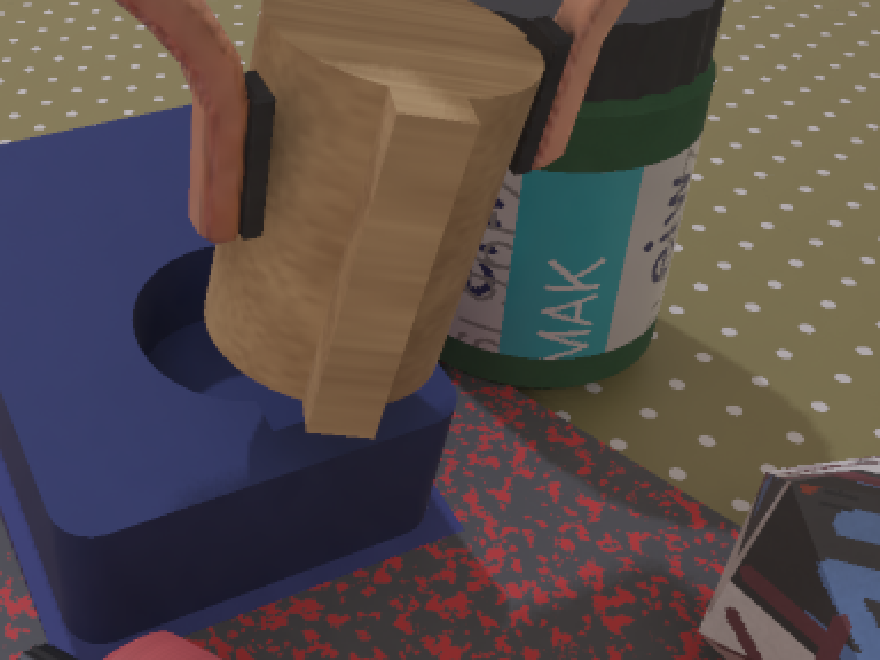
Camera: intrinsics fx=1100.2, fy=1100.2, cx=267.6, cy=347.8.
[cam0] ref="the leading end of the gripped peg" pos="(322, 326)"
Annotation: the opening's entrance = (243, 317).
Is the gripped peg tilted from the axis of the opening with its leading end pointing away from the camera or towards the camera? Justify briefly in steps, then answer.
Leading end at (322, 326)
30 mm back along its center line: (378, 122)
If it were straight, that would be at (348, 139)
The difference has a component of 23.7 px away from the camera
At about 5.19 px/mm, that's 23.7 / 5.19 = 4.6 mm
Its back end leans asin(4.6 / 30) = 9° that way, so its leading end points towards the camera
Answer: Towards

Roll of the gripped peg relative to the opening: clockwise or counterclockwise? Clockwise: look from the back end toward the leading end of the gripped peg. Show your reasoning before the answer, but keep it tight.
Across its leading end, its midline runs from (205, 313) to (434, 338)
Matched to the opening, that would run from (215, 342) to (419, 311)
So it's rolled about 22° clockwise
Answer: Clockwise

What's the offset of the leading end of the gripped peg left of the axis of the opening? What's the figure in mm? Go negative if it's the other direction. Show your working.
Leading end at (322, 326), opening at (243, 317)
Gap along the axis ≈ 15.2 mm
Pushed straight in, it lands at (311, 401)
Its miss has a component of 76.3 px right
Scale that way ≈ 6.83 px/mm
Offset = 76.3 / 6.83 = 11.2 mm
Answer: -11.2

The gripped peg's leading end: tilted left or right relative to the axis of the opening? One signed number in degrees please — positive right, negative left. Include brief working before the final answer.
Leading end at (322, 326)
30 mm back along its center line: (378, 122)
If it were straight, that would be at (348, 139)
The difference has a component of 30.1 px right
At about 8.82 px/mm, that's 30.1 / 8.82 = 3.4 mm
Its back end leans asin(3.4 / 30) = 7° that way, so its leading end points left
Answer: -7

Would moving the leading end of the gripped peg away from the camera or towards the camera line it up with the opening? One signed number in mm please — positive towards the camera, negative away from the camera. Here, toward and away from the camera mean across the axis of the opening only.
-15.3

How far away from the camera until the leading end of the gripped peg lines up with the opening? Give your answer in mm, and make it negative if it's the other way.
15.3

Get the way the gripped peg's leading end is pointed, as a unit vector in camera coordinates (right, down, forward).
[-0.18, 0.77, 0.61]

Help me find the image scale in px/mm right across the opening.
6.6

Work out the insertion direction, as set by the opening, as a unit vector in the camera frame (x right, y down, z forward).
[-0.06, 0.68, 0.73]
